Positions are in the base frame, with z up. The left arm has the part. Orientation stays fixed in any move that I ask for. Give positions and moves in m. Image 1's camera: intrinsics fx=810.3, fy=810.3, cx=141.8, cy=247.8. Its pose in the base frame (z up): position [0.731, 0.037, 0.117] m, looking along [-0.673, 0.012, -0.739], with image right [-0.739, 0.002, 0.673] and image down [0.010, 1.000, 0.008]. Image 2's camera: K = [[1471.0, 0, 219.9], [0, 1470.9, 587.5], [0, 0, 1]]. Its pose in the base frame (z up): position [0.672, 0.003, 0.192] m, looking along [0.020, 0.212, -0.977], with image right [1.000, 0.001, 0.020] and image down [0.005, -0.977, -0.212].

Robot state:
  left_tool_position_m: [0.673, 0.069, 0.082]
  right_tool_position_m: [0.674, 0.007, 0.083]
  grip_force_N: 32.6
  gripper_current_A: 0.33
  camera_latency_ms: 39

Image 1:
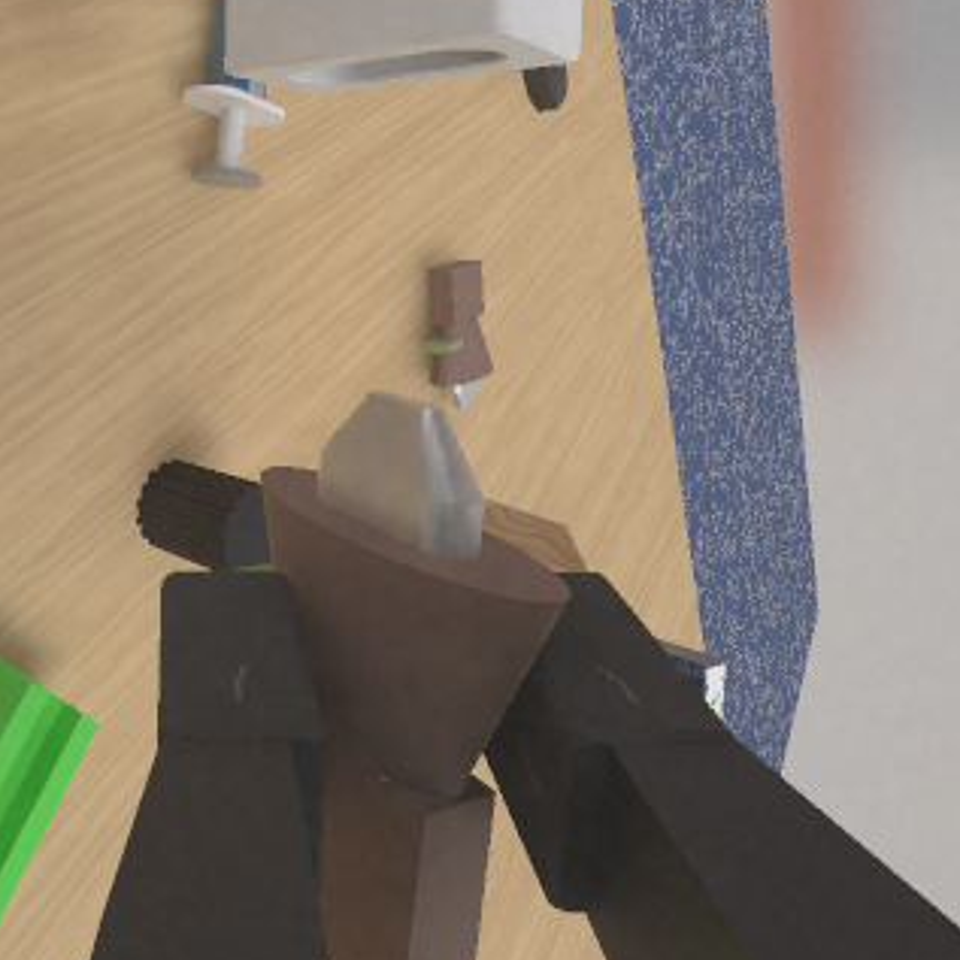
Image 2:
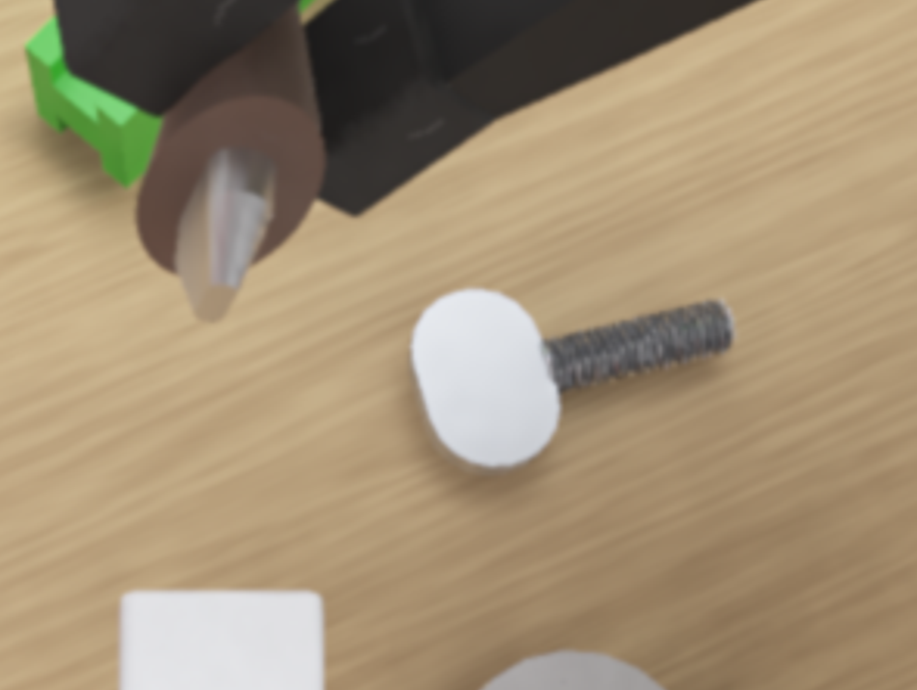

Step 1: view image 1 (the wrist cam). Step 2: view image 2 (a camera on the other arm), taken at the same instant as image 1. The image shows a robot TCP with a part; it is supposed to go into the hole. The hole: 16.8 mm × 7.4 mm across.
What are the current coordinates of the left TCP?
[0.673, 0.069, 0.082]

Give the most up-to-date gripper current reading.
0.33 A
